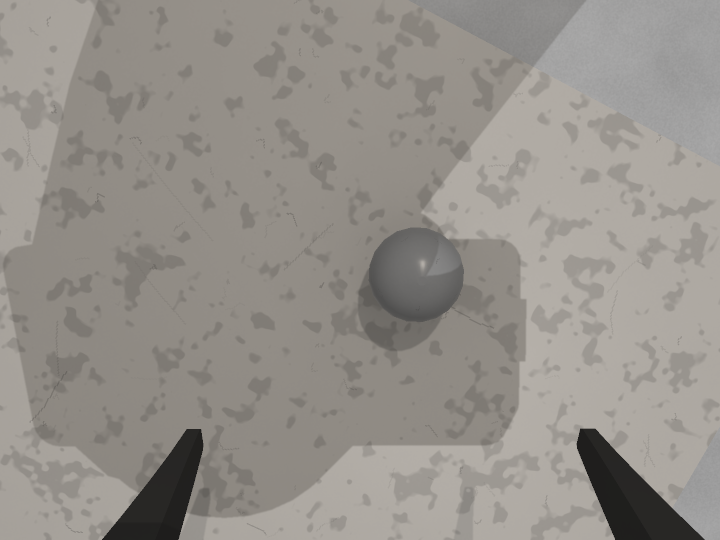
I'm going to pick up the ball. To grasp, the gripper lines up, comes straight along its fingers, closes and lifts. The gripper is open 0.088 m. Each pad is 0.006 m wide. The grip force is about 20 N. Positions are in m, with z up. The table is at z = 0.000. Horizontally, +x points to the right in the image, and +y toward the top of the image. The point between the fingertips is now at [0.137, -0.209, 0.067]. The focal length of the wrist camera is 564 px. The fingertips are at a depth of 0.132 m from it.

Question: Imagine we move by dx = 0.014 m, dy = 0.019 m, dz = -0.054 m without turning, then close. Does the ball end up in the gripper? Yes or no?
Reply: No
